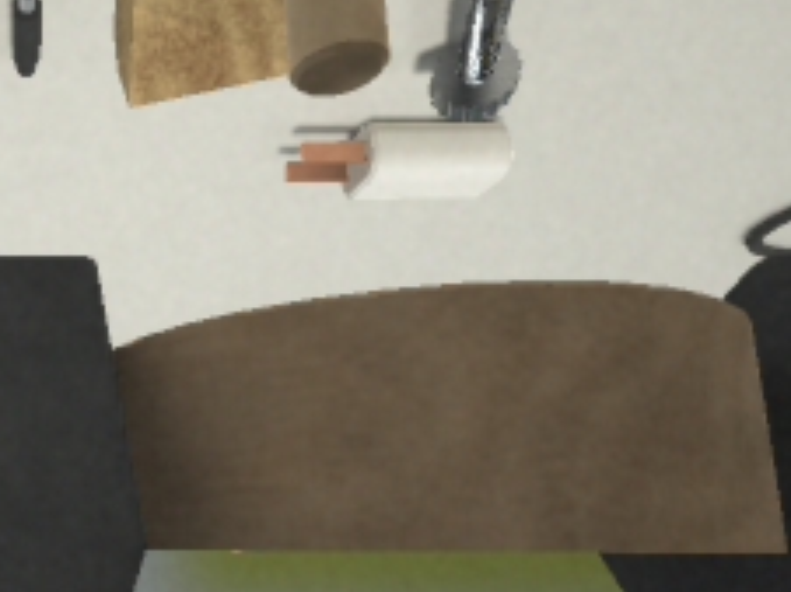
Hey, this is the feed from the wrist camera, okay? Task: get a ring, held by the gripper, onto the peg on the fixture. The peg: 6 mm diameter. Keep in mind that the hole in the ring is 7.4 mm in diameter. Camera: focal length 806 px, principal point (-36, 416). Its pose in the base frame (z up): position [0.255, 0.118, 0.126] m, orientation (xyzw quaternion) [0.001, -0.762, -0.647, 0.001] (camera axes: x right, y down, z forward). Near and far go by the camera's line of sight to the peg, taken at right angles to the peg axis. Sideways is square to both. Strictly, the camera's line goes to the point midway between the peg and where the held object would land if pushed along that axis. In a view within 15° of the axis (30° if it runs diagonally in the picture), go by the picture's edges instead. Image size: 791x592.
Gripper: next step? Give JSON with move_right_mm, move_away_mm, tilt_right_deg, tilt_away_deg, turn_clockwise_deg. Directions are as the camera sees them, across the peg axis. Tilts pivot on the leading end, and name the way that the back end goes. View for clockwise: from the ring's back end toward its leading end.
{"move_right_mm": 0.2, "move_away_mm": -0.4, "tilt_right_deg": 0, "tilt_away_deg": 0, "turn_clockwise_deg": 0}
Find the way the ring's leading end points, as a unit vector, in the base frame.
[0.00, 0.00, -1.00]
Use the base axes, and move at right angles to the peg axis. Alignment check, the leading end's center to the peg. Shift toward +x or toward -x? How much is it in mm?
0.0 mm
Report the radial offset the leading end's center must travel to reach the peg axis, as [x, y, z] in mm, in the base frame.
[0.0, -0.4, 0.0]
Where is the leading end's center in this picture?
(360, 371)
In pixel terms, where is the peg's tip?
(339, 75)
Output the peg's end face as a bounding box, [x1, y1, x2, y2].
[297, 51, 382, 96]
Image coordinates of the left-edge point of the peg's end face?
(297, 85)
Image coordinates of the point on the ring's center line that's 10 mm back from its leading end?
(372, 534)
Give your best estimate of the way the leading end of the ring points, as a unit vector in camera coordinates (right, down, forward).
[0.00, -0.99, 0.16]
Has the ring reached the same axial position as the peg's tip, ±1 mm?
no
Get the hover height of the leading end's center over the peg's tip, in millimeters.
19.7 mm
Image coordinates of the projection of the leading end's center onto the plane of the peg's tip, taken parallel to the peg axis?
(336, 79)
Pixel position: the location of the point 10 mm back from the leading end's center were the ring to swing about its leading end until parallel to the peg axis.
(373, 534)
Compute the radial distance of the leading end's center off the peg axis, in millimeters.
0.4 mm
